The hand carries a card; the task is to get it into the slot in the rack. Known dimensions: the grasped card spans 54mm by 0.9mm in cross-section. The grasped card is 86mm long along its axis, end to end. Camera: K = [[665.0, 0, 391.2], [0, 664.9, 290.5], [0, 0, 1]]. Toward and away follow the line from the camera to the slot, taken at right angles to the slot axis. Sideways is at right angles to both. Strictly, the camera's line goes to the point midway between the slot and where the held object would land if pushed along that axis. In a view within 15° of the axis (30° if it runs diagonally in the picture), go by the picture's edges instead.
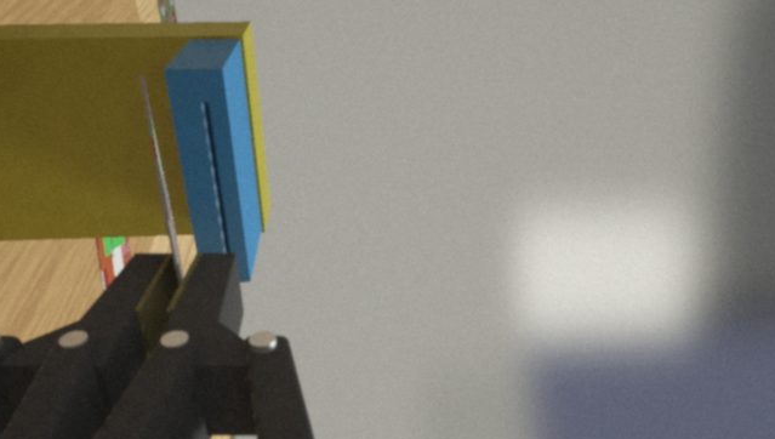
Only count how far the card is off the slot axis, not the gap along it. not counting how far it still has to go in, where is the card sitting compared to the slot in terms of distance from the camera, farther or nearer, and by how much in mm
nearer, 1.0 mm

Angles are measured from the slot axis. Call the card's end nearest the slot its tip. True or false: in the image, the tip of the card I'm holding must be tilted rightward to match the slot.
True

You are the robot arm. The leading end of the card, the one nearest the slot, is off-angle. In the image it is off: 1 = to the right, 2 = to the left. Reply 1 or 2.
2

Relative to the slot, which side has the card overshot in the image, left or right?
Left

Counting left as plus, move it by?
-19.1 mm

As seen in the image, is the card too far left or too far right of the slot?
Too far left
